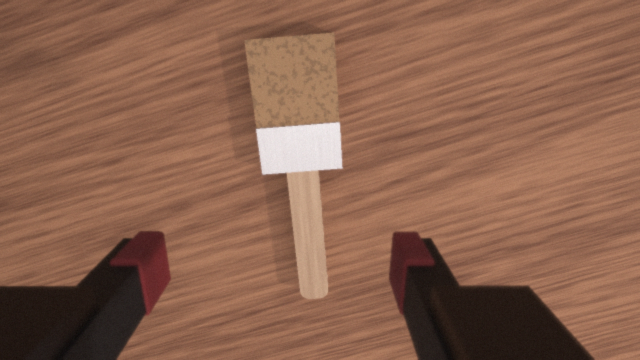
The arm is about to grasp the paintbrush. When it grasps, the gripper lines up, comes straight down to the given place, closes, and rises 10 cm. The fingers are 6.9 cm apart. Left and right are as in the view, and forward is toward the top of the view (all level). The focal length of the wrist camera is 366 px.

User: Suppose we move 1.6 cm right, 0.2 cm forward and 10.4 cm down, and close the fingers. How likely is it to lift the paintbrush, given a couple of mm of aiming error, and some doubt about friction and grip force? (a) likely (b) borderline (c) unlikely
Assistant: b

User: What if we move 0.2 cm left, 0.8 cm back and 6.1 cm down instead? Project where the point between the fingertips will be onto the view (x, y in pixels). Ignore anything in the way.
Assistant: (287, 202)

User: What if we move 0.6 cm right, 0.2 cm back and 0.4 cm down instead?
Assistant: (301, 254)
